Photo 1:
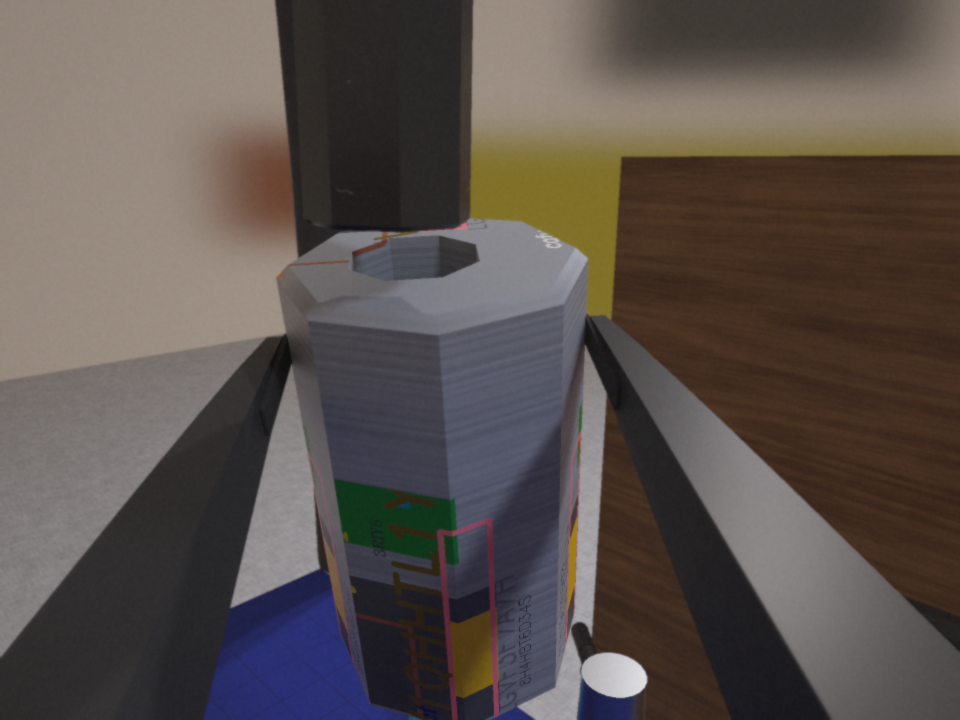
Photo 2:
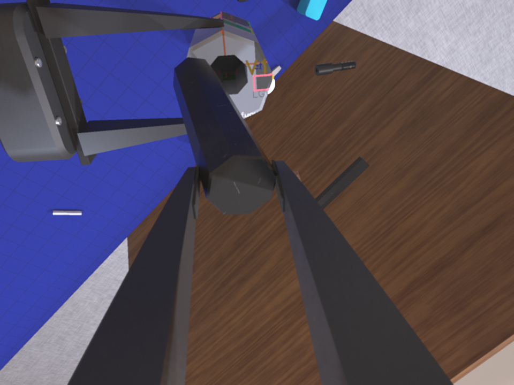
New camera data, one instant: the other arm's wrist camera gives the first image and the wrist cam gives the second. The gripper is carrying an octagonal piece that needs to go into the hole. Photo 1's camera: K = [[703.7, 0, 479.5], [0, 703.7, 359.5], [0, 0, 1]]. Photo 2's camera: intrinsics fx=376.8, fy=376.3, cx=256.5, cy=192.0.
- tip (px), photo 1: [389, 223]
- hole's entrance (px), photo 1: [414, 256]
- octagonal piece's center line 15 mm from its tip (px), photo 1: [387, 114]
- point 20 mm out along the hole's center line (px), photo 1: [404, 139]
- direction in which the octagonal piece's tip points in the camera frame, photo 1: [-0.02, 0.96, 0.29]
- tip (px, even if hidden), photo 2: [194, 78]
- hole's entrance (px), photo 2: [228, 75]
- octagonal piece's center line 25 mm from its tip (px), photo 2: [201, 94]
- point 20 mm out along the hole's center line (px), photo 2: [228, 85]
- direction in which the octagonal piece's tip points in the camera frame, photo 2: [-0.27, -0.56, 0.79]
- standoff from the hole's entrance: 11.5 mm
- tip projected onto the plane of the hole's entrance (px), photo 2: [195, 73]
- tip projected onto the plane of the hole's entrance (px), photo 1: [396, 297]
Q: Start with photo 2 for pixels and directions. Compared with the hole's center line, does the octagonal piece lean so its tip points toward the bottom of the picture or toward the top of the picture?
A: up
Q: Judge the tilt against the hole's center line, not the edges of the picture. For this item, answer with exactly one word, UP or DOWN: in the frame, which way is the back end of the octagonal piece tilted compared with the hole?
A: DOWN
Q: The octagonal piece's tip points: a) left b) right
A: a
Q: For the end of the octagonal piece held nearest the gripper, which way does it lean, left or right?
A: right
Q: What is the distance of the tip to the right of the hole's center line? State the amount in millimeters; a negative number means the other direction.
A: -18.5
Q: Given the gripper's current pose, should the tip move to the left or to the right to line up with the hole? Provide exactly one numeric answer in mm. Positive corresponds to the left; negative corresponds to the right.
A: -18.5
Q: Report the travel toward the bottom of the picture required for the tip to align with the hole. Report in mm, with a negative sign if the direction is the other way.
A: 1.8
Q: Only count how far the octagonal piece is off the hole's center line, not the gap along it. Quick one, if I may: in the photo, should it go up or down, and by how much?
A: Down, 1.8 mm
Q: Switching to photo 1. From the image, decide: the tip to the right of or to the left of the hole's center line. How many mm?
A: left, 3.5 mm
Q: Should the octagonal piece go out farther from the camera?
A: Yes
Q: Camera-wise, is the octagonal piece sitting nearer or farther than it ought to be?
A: nearer
